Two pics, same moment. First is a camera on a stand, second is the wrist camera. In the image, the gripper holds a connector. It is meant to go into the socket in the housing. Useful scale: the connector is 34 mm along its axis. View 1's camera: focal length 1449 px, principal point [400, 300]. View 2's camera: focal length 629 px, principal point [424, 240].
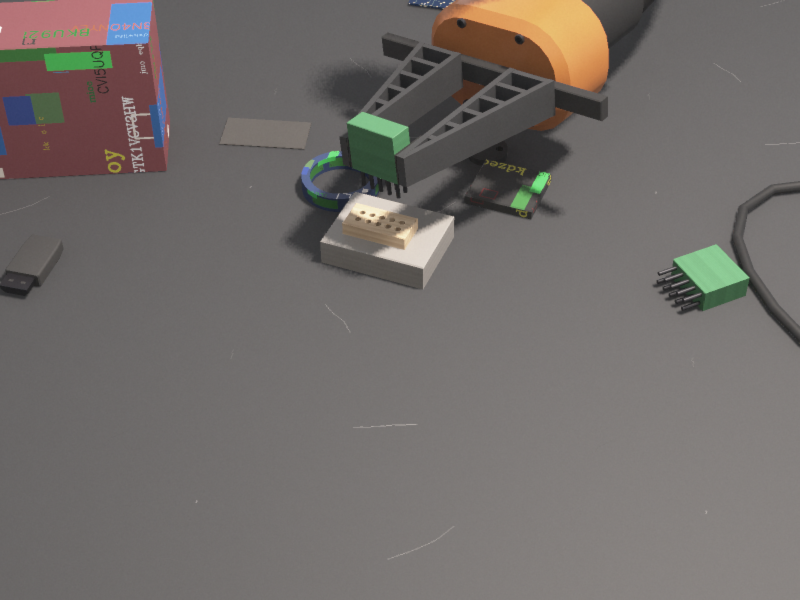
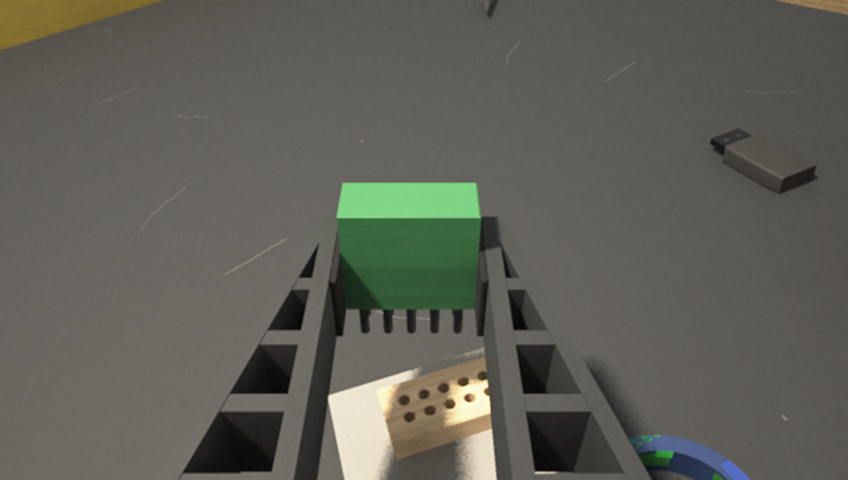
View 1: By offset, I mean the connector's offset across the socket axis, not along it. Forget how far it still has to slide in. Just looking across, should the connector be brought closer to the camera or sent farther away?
farther away

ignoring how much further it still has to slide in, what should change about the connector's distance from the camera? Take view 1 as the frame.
make it farther

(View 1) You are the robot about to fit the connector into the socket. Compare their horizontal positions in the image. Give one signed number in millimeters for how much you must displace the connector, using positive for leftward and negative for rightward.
+2.5 mm

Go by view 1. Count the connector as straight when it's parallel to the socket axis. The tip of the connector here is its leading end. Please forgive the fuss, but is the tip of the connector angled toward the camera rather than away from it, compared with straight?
Yes

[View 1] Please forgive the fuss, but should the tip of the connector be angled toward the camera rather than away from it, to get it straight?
No

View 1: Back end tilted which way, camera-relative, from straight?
Away from the camera.

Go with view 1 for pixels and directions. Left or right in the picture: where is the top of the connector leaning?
Left

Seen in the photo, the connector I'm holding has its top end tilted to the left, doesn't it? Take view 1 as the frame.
Yes

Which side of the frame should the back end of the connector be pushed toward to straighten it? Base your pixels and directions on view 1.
Right

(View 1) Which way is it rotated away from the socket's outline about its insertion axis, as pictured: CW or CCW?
CW

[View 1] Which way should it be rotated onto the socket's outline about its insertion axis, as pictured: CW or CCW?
CCW
